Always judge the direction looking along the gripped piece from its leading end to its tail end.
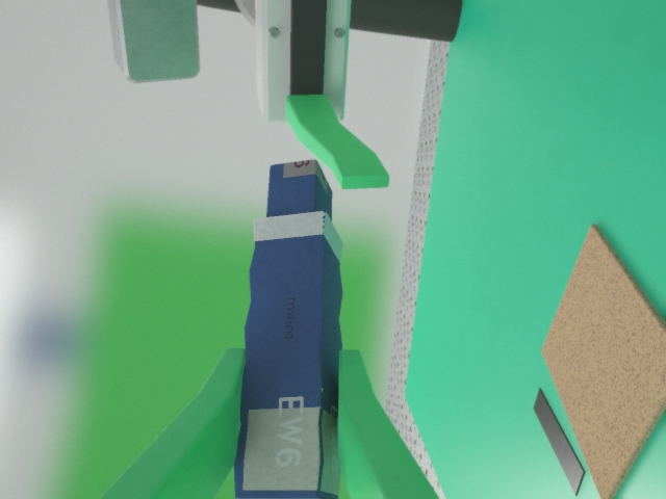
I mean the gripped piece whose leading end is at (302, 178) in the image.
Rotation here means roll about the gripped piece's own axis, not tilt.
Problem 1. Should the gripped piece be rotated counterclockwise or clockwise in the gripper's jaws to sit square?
counterclockwise
